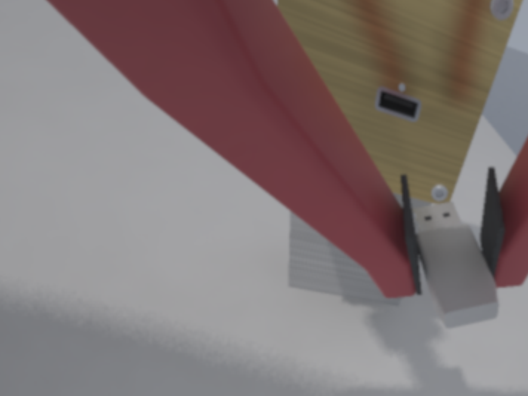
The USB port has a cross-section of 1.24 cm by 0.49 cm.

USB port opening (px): (398, 104)
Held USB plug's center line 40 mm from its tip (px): (470, 312)
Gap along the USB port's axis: 3.99 cm
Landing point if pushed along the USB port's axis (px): (427, 150)
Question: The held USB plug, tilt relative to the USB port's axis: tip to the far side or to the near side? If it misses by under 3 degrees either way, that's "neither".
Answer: Near side
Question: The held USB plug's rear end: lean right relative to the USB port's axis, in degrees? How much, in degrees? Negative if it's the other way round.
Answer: 10
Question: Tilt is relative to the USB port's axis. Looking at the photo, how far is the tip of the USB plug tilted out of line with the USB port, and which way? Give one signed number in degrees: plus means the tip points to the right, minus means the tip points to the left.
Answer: -10°
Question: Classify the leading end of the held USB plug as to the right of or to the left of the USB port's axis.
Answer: Right
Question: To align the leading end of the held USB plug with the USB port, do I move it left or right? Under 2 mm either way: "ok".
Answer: Left
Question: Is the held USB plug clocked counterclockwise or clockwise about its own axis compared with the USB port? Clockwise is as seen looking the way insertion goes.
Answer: Counterclockwise
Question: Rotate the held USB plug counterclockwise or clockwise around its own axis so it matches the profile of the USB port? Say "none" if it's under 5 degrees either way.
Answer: Clockwise
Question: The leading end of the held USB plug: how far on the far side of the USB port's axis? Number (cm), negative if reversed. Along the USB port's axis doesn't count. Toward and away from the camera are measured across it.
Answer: 1.47
